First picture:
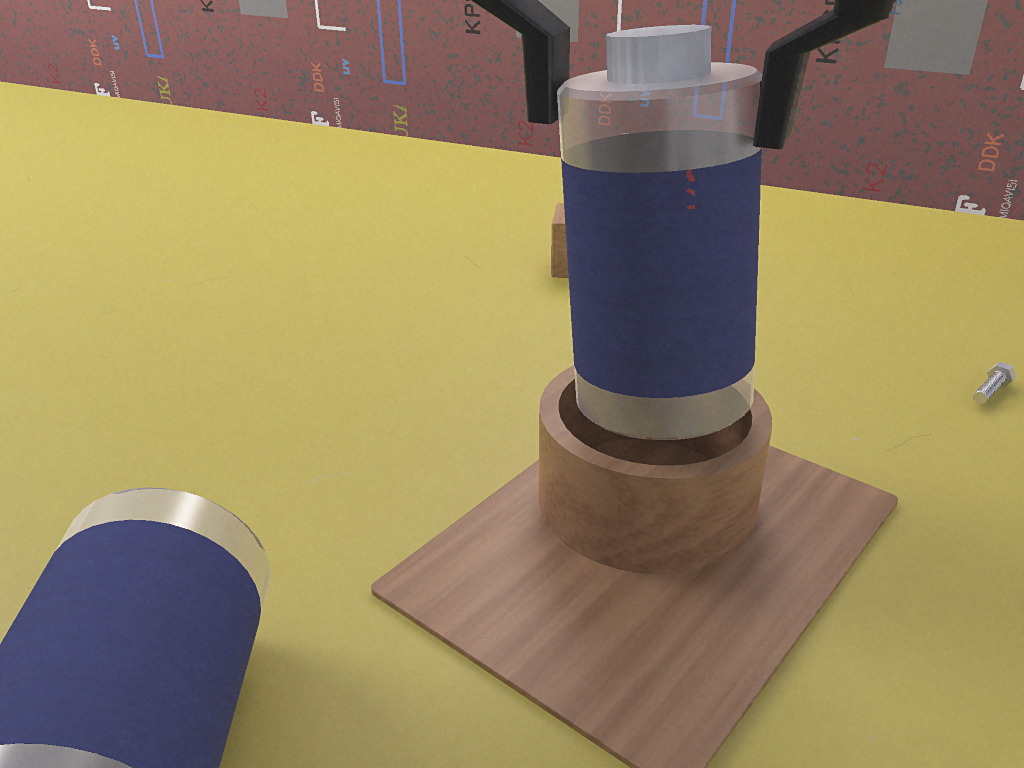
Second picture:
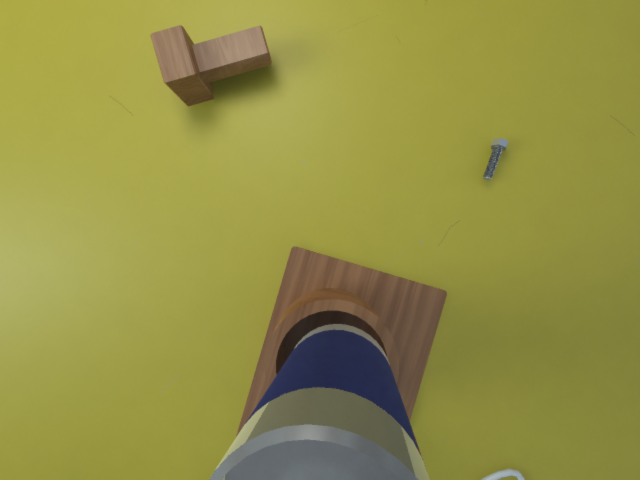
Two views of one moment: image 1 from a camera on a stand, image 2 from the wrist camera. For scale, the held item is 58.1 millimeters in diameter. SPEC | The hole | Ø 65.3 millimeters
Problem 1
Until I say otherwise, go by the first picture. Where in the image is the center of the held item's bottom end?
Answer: [663, 400]
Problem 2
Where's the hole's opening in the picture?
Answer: [654, 408]
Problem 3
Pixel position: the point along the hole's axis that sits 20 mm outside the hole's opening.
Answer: [658, 357]
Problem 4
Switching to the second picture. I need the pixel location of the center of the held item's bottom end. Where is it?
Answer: [338, 375]
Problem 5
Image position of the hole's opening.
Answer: [331, 366]
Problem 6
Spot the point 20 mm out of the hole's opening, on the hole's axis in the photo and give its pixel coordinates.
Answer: [333, 383]
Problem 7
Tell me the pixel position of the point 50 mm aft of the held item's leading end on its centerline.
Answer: [332, 426]
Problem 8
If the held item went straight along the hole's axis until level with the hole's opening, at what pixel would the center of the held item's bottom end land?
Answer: [338, 371]
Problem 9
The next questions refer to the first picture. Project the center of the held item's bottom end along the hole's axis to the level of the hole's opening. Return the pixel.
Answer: [662, 414]
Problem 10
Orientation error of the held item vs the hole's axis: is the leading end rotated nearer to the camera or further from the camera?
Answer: Nearer
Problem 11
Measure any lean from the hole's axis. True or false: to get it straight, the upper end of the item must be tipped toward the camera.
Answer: True
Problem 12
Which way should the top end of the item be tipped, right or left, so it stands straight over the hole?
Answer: It should be tipped right.
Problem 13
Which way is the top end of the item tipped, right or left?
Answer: It's tipped left.
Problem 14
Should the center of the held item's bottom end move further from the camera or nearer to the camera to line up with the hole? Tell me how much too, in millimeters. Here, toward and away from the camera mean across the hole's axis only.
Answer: Further, 3 mm
